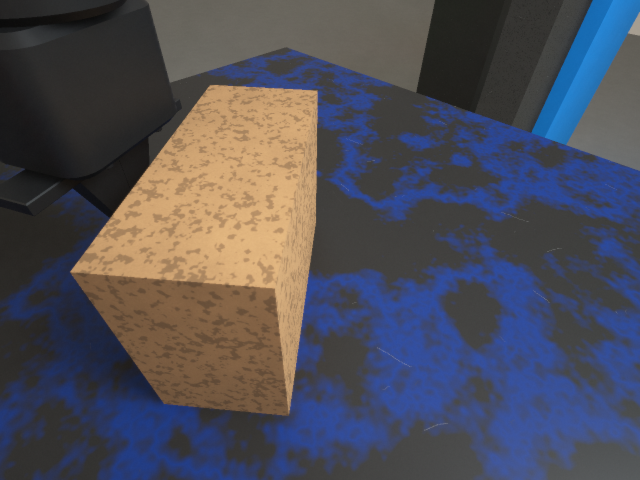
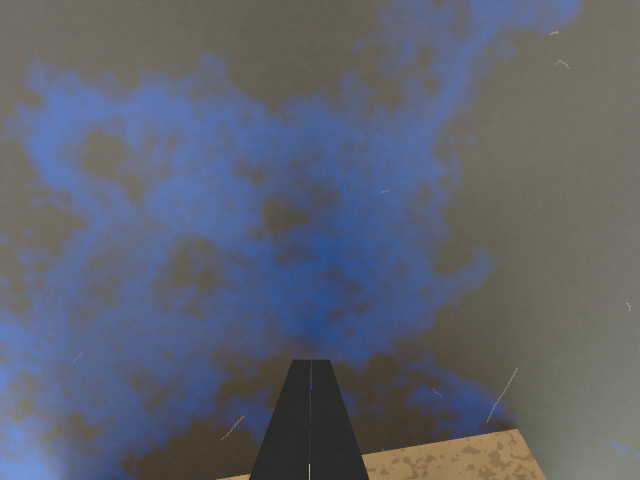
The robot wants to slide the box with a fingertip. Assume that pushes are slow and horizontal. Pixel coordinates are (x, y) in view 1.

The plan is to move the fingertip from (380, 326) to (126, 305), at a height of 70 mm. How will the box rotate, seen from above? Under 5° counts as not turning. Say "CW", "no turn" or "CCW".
CW
